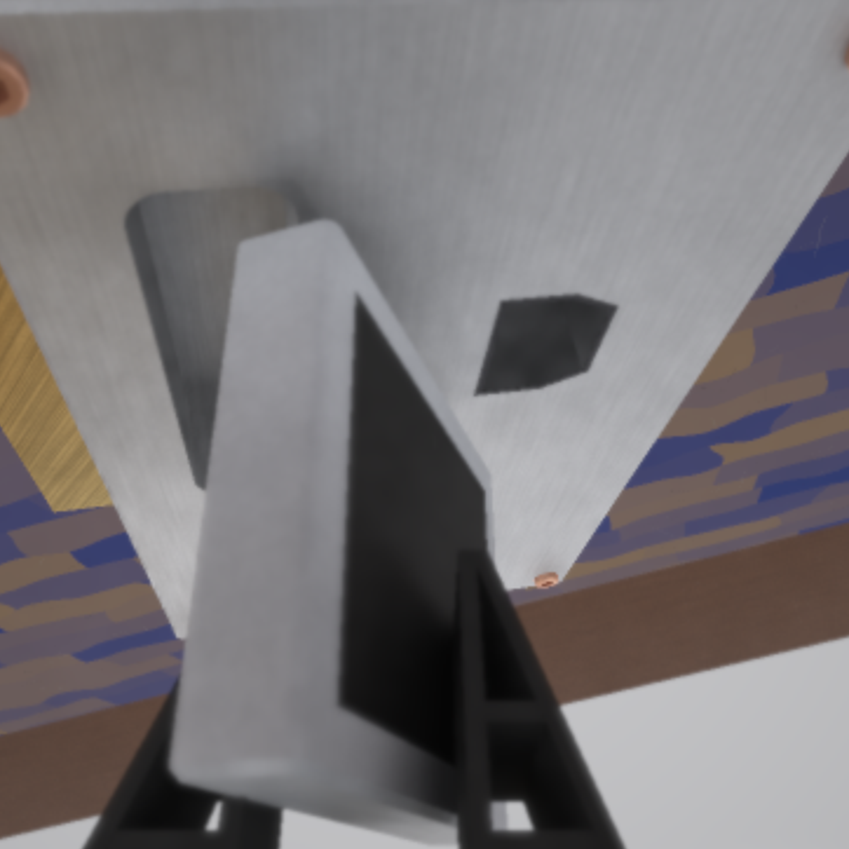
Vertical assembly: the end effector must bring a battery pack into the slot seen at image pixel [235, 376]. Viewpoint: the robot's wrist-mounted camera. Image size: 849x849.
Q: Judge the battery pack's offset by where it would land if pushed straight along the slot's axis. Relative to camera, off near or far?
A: Near
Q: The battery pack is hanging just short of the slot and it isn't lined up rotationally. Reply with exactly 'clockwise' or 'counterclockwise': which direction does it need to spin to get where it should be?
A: clockwise
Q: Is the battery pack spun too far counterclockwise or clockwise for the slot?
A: Counterclockwise
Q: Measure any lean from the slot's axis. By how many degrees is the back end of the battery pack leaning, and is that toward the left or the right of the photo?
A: 11°, toward the left.
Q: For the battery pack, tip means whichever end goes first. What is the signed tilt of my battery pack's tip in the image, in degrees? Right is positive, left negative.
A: 11°
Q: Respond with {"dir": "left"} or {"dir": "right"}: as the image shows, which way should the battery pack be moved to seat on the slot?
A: {"dir": "left"}
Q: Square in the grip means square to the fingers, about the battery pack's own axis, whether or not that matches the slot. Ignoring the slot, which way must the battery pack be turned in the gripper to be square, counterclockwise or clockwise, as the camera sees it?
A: It must be turned clockwise in the gripper.
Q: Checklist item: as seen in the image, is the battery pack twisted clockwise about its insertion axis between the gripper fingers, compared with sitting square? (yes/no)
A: No
